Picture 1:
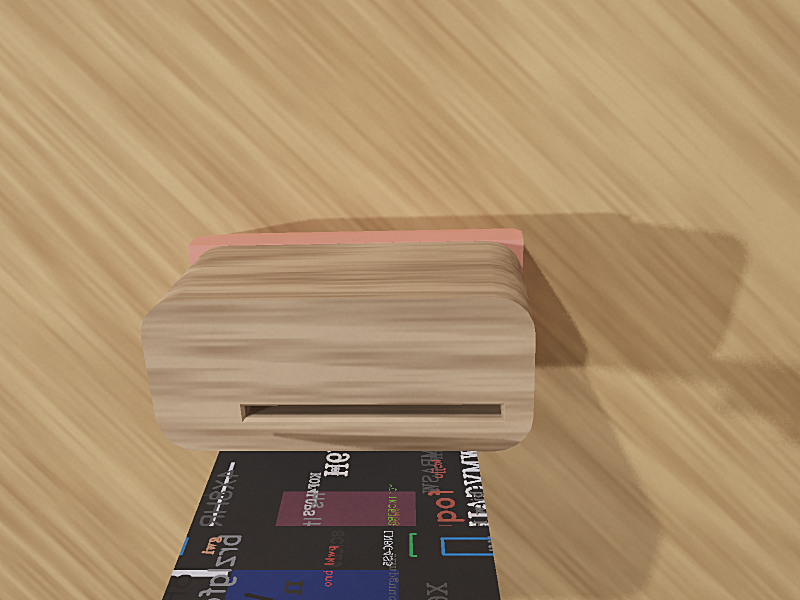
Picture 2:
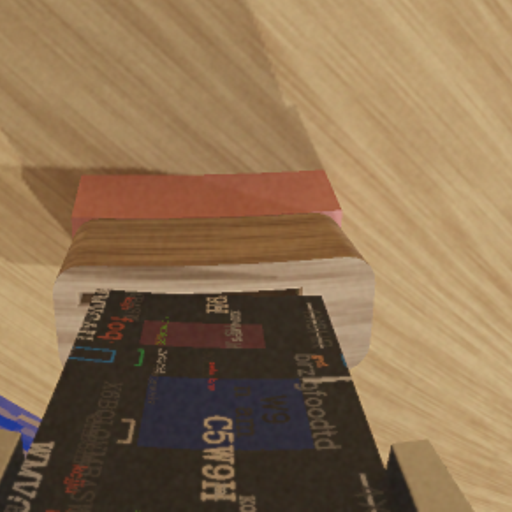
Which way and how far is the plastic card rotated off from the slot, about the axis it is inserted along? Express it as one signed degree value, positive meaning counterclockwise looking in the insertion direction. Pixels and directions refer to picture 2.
-2°
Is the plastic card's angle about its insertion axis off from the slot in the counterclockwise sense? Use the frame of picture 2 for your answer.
No.
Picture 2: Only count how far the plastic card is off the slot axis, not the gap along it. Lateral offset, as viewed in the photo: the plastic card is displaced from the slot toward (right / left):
Right
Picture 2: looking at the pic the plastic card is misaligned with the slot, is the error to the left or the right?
to the right
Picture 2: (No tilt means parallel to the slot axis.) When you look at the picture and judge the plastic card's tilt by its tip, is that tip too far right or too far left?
The tip is too far right.
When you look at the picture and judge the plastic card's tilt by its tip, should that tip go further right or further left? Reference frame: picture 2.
The tip should go further left.
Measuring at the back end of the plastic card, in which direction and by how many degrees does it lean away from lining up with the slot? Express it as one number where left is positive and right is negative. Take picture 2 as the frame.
+4°
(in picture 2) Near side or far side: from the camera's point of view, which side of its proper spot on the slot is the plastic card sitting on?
Near side
